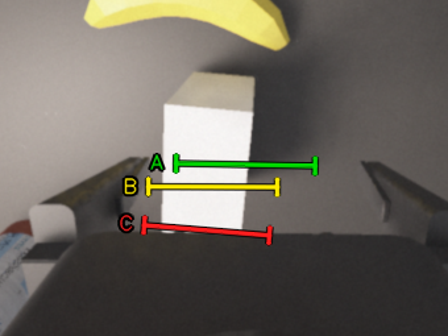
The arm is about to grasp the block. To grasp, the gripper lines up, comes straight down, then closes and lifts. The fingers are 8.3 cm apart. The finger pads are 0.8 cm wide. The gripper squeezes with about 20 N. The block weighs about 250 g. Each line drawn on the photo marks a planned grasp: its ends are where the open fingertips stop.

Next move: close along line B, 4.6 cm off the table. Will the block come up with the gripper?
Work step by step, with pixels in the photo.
Open fingertips: (148, 186) and (277, 187)
Way in: clear.
The fingers overlap it by 2.4 cm from their tips.
Width at the pads: 4.5 cm
Once gripped, the pads press on it head-on.
Weight: about 250 g
Center of mass: (213, 151), 1.9 cm horizontally from the middle of where it's gripped
The pads can hold that.
Answer: Yes.
